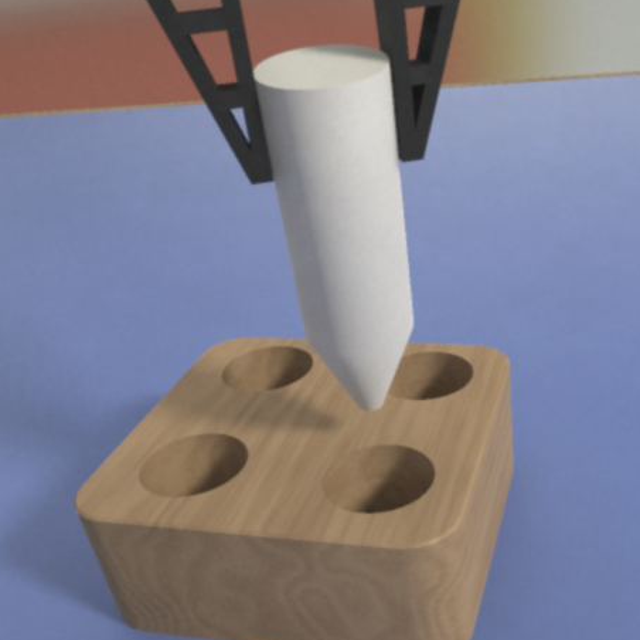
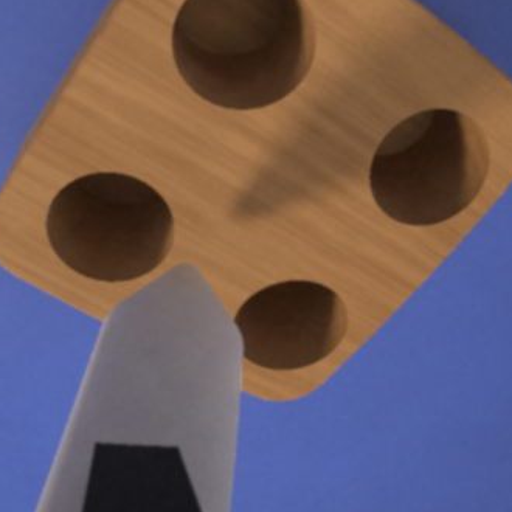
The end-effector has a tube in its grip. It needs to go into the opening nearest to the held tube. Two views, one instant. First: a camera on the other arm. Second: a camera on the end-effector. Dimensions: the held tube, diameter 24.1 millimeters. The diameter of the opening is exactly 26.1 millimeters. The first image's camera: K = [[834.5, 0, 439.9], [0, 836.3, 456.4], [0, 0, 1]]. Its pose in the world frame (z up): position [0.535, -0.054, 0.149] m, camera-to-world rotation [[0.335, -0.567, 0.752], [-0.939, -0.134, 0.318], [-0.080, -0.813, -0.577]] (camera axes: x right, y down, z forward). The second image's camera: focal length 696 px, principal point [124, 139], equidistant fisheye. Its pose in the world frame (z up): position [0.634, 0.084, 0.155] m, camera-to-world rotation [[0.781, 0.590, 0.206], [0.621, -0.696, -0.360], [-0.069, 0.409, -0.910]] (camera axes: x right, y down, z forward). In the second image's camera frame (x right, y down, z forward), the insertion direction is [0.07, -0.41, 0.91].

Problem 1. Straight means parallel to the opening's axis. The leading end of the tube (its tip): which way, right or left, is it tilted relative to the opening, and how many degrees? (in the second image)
Right, 7°

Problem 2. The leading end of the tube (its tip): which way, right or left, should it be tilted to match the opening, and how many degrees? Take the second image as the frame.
Left, 7°

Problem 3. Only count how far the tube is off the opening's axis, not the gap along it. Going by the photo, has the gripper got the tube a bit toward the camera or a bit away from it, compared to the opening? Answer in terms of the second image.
A bit away from the camera, 2.9 mm.

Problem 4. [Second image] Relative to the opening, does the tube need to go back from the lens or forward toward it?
Forward toward the lens, 2.9 mm.
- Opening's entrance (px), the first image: [378, 477]
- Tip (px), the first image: [370, 403]
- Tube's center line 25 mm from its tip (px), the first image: [357, 312]
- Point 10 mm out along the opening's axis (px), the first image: [372, 440]
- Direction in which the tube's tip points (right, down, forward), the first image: [0.06, 0.74, 0.67]
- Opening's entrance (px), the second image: [109, 229]
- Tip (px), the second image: [185, 276]
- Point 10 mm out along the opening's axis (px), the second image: [105, 257]
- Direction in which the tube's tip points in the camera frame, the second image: [0.19, -0.39, 0.90]
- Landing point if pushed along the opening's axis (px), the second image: [185, 247]
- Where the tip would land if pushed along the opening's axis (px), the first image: [375, 439]

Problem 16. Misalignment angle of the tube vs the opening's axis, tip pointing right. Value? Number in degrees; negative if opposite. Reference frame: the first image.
0
